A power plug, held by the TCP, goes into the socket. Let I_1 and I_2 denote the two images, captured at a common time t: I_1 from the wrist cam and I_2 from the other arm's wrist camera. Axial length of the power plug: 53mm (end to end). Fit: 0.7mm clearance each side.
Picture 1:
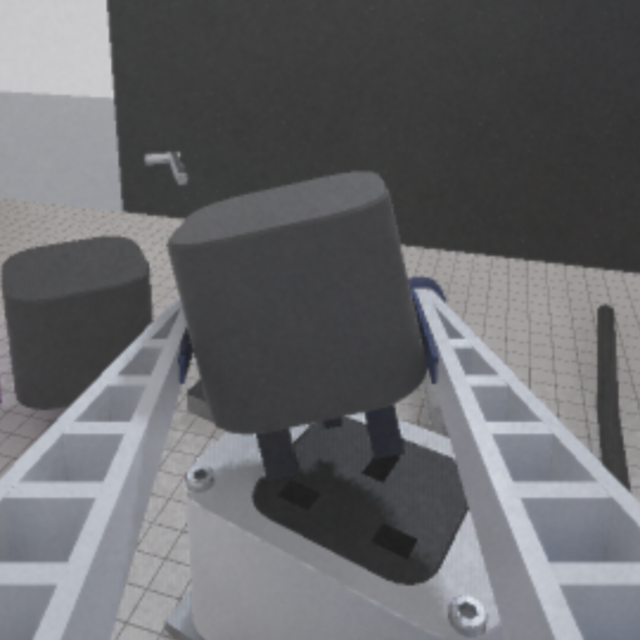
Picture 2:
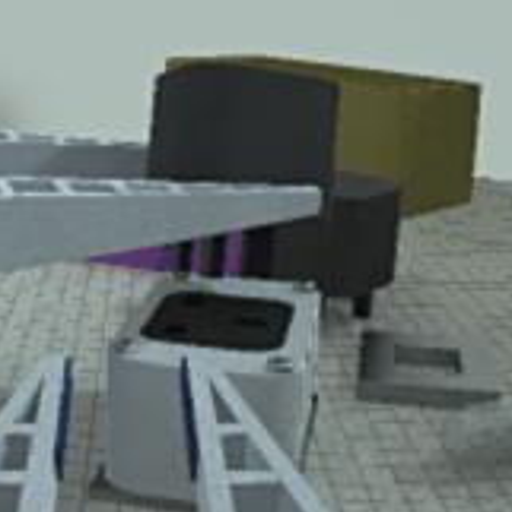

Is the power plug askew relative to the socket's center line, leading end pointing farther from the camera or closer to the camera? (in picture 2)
Closer
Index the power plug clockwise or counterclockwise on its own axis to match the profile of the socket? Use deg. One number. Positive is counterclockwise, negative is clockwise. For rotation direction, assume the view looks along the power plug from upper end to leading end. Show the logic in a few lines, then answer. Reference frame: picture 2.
Across its leading end, its midline runs from x=187, y=275 to x=267, y=280
Matched to the socket, that would run from x=185, y=273 to x=271, y=282
So it's rolled about 32° counterclockwise
Answer: -32
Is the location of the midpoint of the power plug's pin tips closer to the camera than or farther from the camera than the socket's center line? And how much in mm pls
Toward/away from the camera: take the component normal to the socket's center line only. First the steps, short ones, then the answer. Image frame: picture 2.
Picture 2: leading end at x=228, y=278, socket at x=220, y=319
Picture 1: leading end at x=335, y=437, socket at x=366, y=486
Let g be the gap along the axis, d the offset away from picture 2's camera, and s the offset to the right in picture 2
s ≈ 1.3 mm
In picture 2 it looks 11.0 mm out along the axis: 0.94 g + 0.34 d = 11.0
In picture 1 it looks -7.0 mm across the axis (right is positive): -0.96 d + 0.3 s = -7.0
Solving: g = 8.9 mm, d = 7.7 mm
Answer: Farther, 7.7 mm
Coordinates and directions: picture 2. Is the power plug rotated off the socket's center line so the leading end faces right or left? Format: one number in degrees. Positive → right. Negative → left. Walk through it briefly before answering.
Leading end at x=228, y=278
50 mm back along its center line: x=245, y=91
If it were straight, that would be at x=237, y=89
The difference has a component of 7.8 px right
At about 3.84 px/mm, that's 7.8 / 3.84 = 2.0 mm
Its upper end leans asin(2.0 / 50) = 2° that way, so its leading end points left
Answer: -2
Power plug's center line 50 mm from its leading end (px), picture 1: x=282, y=217
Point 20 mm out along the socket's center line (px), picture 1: x=368, y=405
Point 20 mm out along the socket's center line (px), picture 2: x=224, y=245
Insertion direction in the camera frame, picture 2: [-0.03, 0.98, 0.17]
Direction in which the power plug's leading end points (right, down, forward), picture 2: [-0.10, 0.99, -0.08]
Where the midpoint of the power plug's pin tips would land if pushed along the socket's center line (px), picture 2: x=226, y=309
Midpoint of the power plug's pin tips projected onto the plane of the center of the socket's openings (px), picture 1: x=334, y=472
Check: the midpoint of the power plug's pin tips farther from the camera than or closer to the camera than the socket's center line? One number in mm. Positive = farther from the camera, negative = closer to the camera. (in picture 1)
3.7
